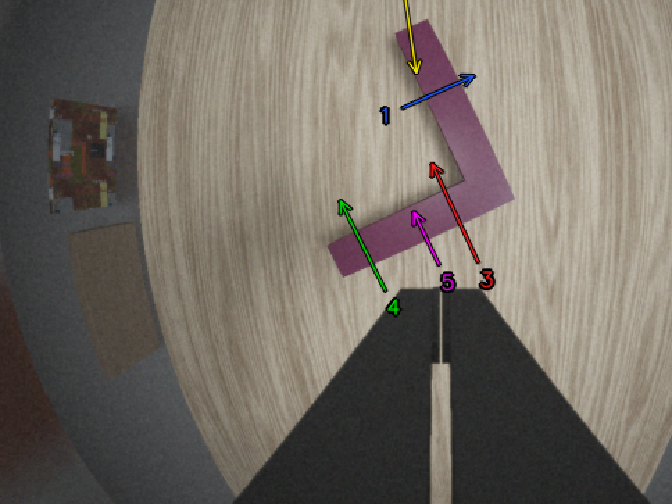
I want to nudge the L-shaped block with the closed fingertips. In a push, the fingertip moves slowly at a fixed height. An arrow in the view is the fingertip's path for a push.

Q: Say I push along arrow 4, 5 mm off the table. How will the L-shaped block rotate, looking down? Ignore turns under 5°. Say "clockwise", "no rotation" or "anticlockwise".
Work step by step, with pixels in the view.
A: The push goes from [385, 290] to [340, 201].
In the view, it goes mostly up.
The center of mass is at [431, 164].
The push's line passes left of the center of mass.
Pushing up, left of the center of mass, turns it clockwise.
Answer: clockwise
